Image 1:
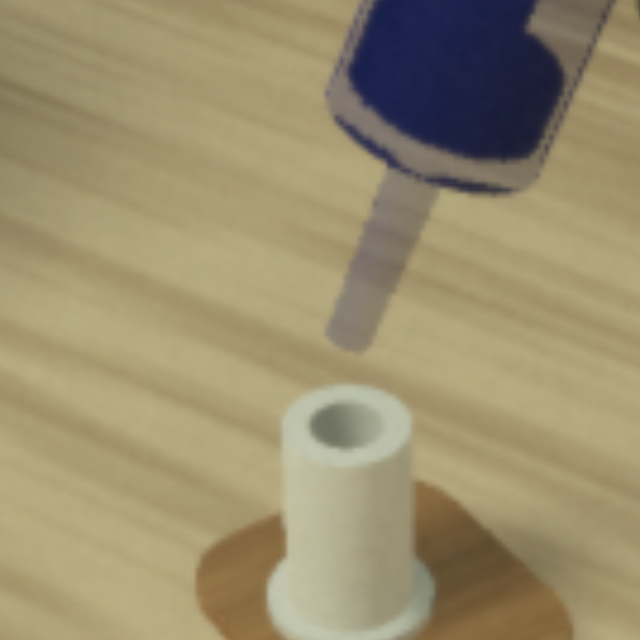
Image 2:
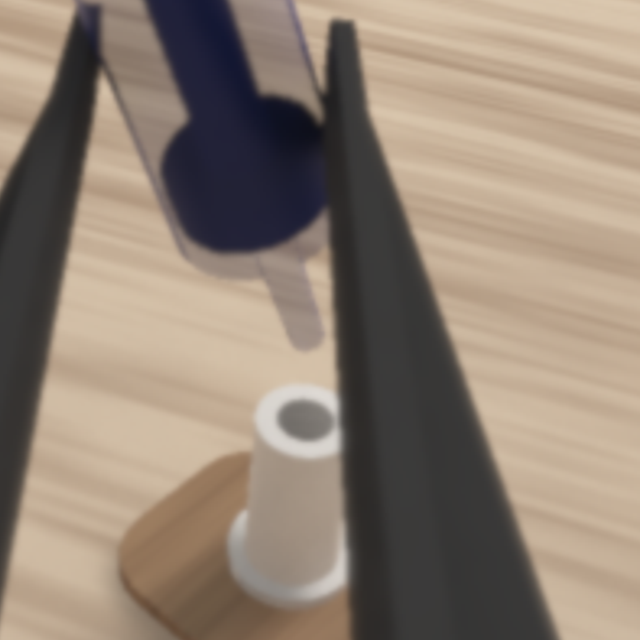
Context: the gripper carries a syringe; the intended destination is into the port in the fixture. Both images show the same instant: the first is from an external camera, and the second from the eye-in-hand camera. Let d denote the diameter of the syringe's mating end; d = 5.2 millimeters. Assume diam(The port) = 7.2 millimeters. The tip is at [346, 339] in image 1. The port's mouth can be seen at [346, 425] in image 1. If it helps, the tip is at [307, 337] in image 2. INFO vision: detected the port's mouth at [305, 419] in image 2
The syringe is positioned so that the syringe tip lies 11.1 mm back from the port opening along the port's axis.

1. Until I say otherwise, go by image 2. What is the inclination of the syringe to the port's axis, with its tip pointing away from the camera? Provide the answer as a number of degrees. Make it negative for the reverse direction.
14

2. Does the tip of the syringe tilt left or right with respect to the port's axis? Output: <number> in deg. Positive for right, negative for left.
17

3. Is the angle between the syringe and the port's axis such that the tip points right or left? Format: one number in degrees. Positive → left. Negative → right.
-17
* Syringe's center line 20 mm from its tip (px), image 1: [423, 153]
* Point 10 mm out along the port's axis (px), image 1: [344, 338]
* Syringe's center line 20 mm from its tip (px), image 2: [266, 222]
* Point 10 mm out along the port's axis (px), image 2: [312, 353]
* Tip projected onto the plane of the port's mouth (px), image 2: [300, 410]
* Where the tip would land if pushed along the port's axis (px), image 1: [349, 435]
